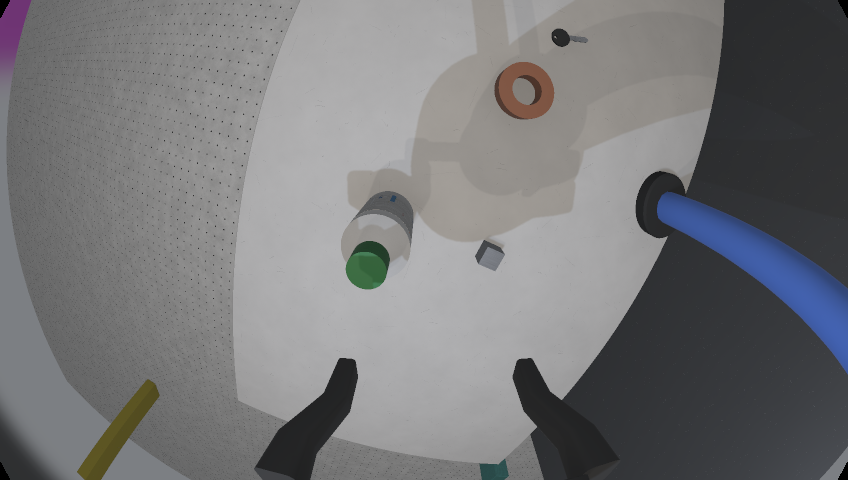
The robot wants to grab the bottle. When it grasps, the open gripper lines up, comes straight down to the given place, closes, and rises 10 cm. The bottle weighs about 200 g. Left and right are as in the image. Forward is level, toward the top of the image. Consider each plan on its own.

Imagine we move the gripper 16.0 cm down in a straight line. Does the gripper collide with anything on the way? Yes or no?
Yes

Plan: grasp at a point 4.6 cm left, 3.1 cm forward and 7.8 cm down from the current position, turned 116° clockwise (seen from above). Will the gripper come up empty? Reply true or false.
false

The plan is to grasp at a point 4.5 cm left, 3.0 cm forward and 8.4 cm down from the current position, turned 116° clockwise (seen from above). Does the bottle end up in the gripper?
Yes.

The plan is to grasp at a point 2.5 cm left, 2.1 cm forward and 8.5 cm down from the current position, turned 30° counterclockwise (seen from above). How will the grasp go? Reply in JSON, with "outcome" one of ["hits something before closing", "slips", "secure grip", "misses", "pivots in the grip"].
{"outcome": "slips"}

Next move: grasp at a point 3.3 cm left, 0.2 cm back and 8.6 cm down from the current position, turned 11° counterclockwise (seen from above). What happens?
The fingers miss it, and close on air.

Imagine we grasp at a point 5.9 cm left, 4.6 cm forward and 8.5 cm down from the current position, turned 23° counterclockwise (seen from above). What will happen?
A finger catches its edge, and pushes it aside.

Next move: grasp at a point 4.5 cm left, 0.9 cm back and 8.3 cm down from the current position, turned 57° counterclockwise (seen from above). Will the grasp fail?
Yes.

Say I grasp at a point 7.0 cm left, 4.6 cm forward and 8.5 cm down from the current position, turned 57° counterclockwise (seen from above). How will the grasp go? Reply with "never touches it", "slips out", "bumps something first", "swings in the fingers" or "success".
never touches it

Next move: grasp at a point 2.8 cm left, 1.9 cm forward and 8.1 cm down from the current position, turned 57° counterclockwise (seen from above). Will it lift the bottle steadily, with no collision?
No

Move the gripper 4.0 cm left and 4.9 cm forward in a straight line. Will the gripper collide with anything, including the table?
No.
